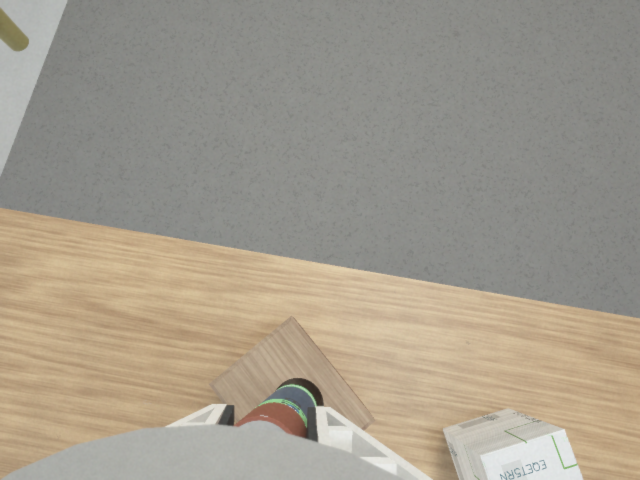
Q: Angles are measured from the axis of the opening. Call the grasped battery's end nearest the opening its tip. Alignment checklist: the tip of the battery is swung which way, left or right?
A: right
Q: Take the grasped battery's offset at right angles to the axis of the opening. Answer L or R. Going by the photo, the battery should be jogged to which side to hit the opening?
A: R
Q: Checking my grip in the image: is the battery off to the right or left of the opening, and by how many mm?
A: Left, 1.5 mm
